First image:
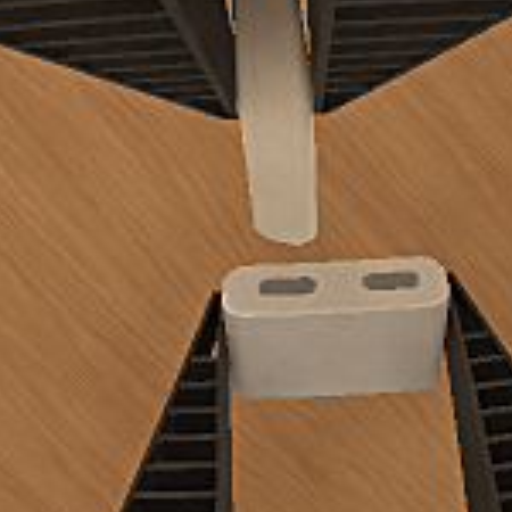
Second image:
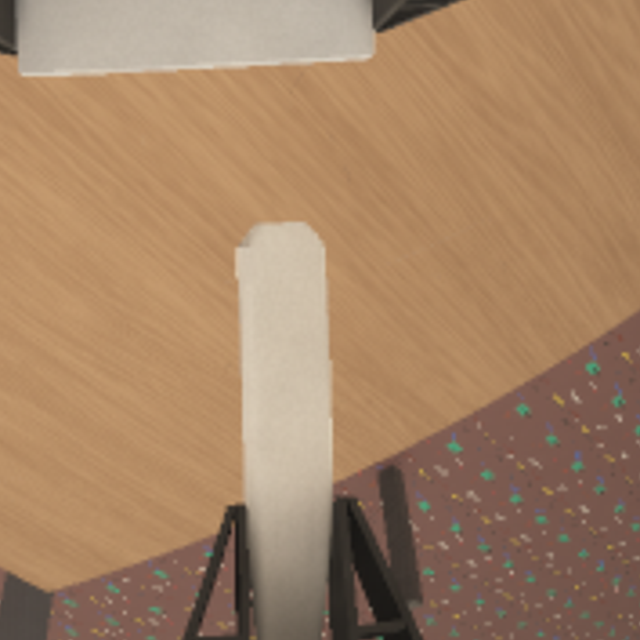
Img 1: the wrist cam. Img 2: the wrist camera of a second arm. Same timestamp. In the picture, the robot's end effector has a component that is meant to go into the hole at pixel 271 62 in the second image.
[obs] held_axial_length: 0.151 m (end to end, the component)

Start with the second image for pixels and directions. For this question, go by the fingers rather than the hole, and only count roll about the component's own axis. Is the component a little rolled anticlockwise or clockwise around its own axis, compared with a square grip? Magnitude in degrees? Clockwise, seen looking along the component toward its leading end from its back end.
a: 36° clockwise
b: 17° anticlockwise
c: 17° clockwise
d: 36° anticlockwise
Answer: c
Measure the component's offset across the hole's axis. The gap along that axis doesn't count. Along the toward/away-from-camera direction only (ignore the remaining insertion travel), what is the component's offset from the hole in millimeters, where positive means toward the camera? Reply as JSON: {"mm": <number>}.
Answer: {"mm": 12.9}
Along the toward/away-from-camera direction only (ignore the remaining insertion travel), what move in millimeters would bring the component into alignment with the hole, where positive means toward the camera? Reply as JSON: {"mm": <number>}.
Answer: {"mm": -12.9}
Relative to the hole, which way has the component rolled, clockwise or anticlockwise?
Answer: clockwise
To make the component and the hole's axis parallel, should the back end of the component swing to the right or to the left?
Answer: left
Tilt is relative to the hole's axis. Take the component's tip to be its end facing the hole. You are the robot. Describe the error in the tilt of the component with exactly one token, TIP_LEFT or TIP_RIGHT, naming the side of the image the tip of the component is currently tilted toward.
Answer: TIP_LEFT
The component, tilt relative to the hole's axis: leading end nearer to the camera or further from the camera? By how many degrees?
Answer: further, 18°
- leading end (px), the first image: (286, 236)
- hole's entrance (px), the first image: (287, 286)
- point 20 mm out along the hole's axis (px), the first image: (284, 232)
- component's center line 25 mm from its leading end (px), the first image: (281, 175)
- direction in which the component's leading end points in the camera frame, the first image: [0.13, 0.69, 0.71]
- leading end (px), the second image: (279, 223)
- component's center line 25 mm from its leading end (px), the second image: (286, 363)
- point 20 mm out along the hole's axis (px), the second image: (275, 166)
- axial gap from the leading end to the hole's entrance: 28.1 mm
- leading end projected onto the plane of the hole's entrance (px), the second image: (274, 65)
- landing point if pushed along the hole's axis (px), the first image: (290, 315)
